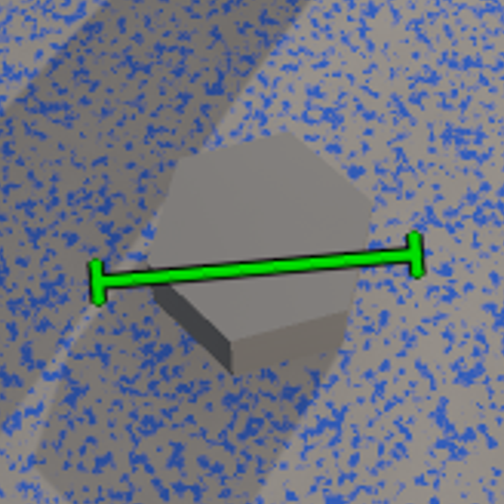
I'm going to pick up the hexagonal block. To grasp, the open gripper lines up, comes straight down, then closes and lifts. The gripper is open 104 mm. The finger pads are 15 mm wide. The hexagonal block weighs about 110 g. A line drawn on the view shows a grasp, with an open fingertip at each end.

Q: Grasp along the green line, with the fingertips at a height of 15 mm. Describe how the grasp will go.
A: It's held firmly, and lifts cleanly.
